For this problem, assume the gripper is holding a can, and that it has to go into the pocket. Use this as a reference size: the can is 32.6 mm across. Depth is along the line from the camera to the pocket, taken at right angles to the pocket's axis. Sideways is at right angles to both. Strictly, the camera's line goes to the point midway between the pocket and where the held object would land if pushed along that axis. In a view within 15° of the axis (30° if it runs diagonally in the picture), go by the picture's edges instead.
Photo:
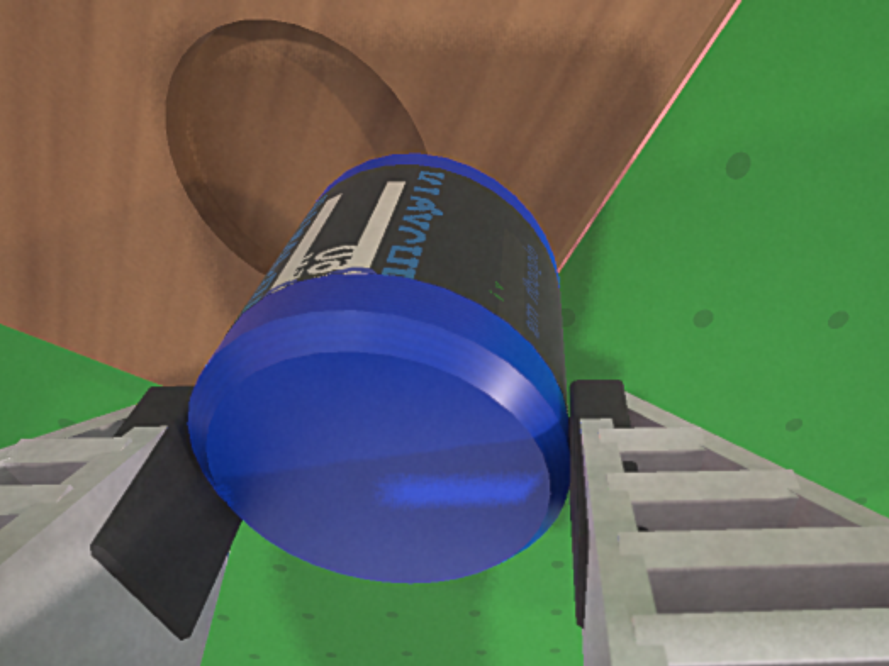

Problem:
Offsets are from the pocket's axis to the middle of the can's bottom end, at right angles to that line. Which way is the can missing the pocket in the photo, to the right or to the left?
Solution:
It's missing it to the right.
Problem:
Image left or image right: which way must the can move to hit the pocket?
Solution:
Image left
